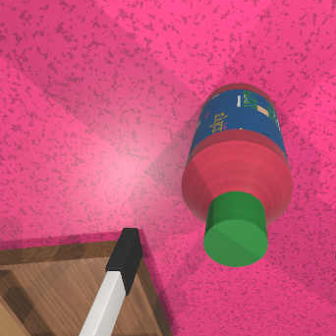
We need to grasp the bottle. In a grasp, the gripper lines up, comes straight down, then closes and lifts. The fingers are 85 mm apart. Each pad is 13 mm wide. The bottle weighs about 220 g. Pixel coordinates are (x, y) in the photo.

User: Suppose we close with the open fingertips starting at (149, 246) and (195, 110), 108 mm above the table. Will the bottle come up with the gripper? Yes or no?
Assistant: No
